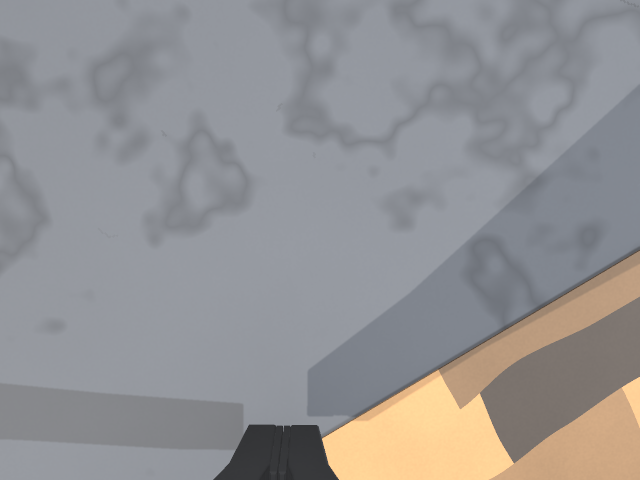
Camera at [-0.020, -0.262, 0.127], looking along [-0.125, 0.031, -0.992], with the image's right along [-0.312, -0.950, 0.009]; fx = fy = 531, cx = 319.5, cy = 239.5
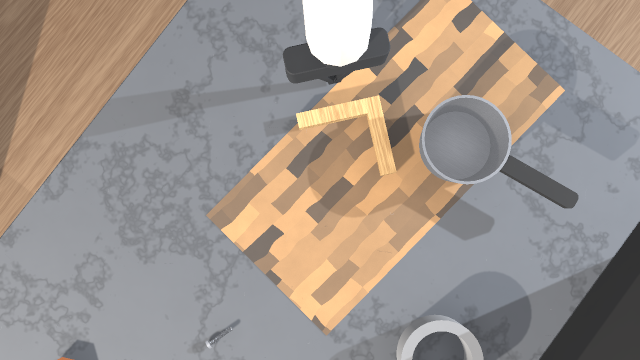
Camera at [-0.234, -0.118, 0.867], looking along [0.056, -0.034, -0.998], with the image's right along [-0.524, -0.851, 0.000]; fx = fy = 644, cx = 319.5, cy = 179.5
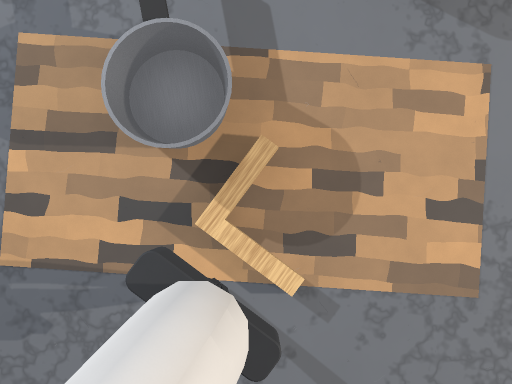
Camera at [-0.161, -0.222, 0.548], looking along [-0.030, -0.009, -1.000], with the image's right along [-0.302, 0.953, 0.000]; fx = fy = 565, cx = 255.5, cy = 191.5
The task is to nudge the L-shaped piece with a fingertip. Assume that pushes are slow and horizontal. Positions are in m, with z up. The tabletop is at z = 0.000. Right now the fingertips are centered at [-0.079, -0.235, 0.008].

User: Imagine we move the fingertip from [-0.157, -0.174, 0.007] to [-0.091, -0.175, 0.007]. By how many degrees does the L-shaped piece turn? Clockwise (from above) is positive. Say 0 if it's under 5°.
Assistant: 20
